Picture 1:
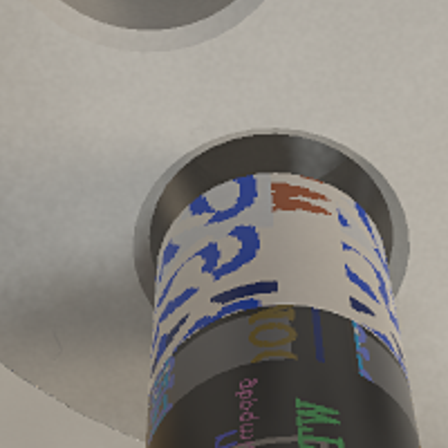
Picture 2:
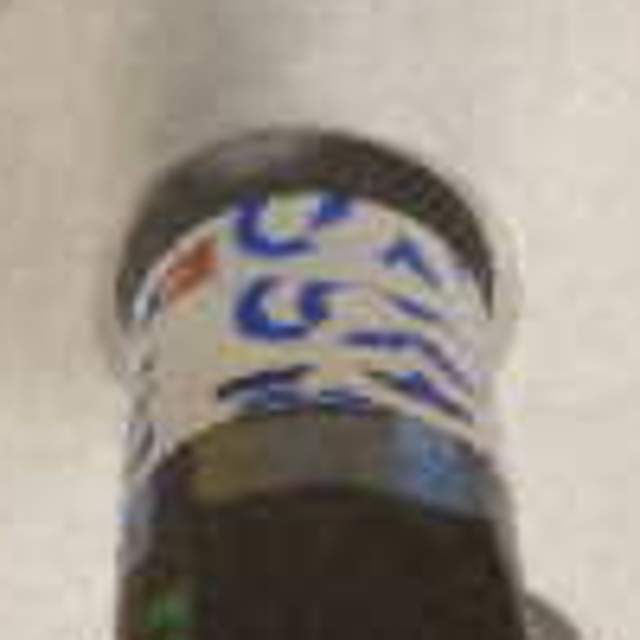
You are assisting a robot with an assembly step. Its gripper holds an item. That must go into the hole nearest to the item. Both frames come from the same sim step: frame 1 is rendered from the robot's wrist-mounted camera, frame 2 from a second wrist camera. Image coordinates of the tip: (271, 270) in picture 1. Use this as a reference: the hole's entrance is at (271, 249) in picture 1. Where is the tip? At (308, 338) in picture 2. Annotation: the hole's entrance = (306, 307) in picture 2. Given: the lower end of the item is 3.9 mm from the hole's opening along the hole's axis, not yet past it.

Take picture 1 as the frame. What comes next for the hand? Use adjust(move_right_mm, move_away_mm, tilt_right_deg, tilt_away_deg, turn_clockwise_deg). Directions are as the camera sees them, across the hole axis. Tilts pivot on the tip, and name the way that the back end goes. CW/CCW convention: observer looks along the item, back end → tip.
adjust(0.0, 0.0, -2, 0, 0)
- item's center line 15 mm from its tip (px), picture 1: (277, 359)
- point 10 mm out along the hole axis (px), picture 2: (311, 388)
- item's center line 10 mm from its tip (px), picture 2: (312, 425)
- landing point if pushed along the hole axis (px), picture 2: (306, 307)
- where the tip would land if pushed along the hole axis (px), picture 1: (271, 249)
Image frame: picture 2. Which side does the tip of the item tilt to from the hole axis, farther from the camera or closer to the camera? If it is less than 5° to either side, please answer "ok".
ok
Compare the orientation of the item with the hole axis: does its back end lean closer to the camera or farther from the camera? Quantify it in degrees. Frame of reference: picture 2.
2° farther
